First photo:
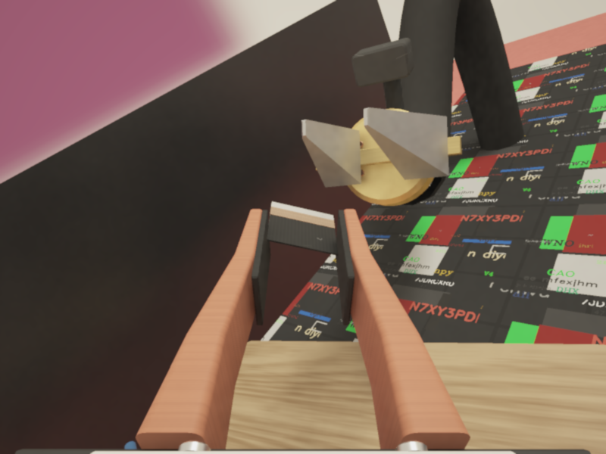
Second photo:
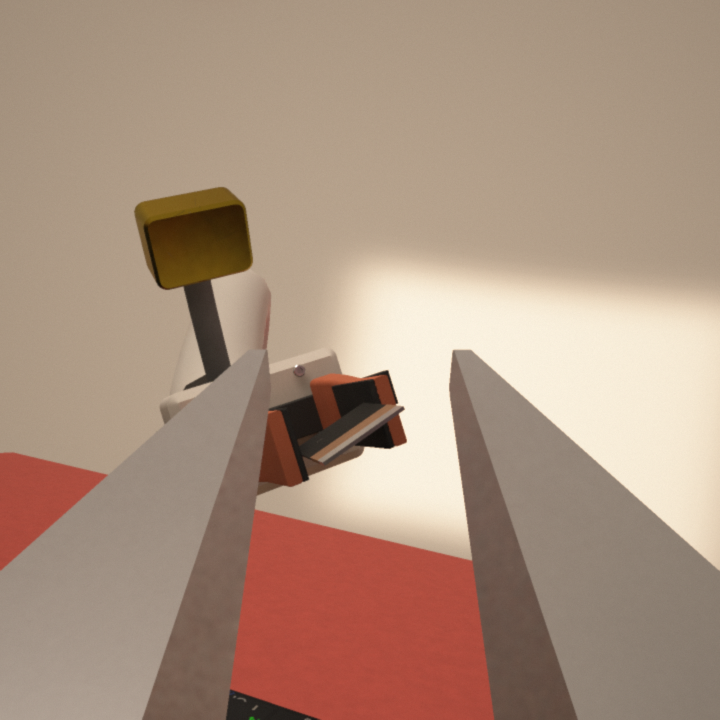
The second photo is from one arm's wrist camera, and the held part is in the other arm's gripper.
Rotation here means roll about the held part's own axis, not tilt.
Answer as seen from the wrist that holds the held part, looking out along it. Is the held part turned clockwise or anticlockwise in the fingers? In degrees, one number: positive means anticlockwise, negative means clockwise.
-14.5
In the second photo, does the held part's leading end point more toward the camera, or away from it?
Toward
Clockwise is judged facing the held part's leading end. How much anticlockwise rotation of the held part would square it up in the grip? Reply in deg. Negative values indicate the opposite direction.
-14.5
